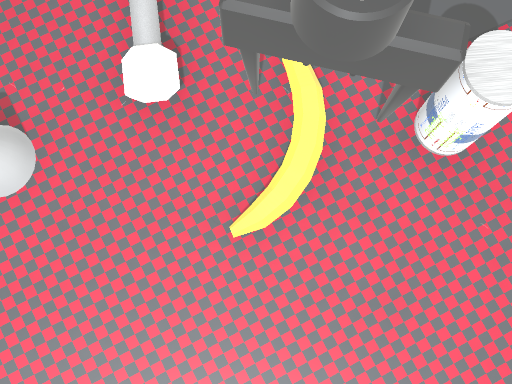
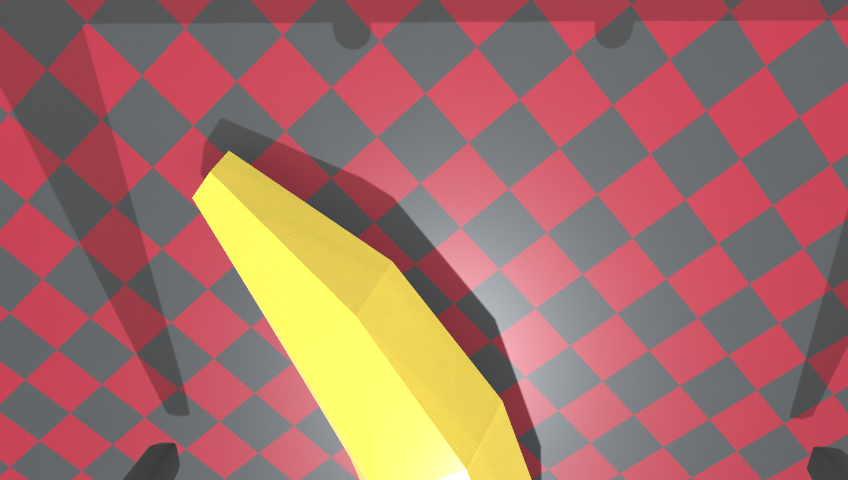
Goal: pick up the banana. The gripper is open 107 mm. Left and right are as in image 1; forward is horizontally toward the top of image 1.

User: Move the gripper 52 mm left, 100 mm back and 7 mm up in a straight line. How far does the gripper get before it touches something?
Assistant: All the way
